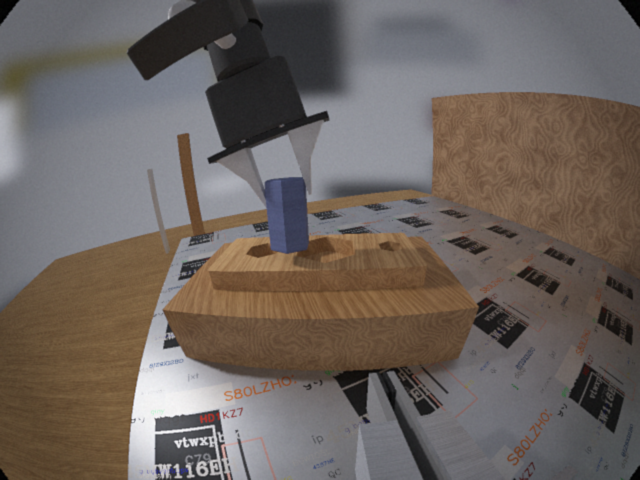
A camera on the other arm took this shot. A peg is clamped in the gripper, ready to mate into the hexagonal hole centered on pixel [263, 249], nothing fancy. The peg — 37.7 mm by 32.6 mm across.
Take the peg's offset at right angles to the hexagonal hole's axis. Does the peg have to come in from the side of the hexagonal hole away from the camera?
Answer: No
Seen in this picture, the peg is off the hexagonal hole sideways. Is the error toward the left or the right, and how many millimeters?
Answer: Toward the right, 27 mm
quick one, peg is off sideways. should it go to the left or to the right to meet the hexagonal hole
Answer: to the left
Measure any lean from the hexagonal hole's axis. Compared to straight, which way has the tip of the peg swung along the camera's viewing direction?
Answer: Toward the camera
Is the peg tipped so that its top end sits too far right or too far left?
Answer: right
